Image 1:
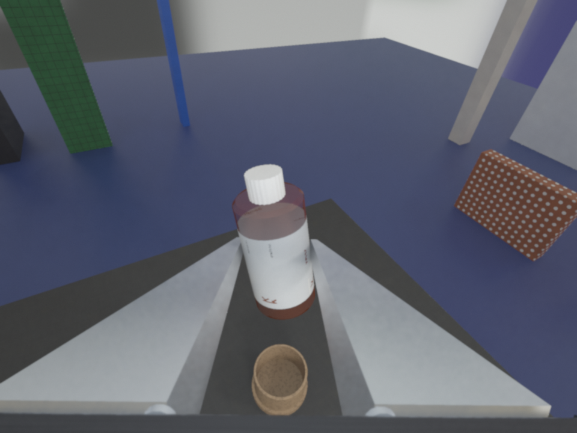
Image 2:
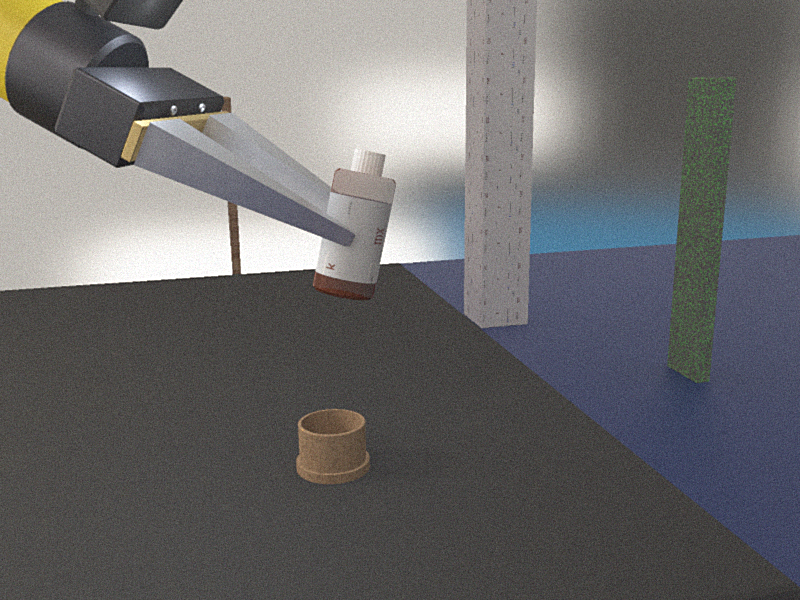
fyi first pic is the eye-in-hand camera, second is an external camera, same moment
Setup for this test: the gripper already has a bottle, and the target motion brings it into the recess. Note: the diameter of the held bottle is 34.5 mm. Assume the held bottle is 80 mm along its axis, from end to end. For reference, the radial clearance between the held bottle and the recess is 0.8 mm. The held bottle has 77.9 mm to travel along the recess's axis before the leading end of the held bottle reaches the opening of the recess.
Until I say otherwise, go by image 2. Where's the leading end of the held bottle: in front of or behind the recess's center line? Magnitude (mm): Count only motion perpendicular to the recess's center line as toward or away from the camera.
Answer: in front, 3.2 mm
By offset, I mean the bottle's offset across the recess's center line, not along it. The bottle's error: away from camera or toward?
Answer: Toward the camera.
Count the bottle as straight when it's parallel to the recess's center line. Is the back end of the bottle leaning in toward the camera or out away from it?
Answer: away
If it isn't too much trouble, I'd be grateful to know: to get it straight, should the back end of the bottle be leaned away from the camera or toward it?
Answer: Toward
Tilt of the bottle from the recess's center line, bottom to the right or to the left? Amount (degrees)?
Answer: left, 13°
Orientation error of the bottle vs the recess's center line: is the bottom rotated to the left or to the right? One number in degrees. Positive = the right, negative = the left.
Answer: -13
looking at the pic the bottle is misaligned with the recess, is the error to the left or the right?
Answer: to the right
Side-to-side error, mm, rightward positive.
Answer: 8.5 mm
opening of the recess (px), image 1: (280,370)
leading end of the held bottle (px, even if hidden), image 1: (285,298)
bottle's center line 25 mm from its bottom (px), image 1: (279,265)
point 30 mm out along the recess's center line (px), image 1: (282,351)
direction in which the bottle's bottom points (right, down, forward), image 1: [0.12, 0.85, 0.52]
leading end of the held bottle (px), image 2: (342,294)
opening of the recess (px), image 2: (331,421)
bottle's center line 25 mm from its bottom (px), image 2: (351,250)
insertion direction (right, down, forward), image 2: [0.01, 0.96, 0.26]
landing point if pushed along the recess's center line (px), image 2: (346,423)
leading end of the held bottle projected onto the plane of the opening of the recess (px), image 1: (281,357)
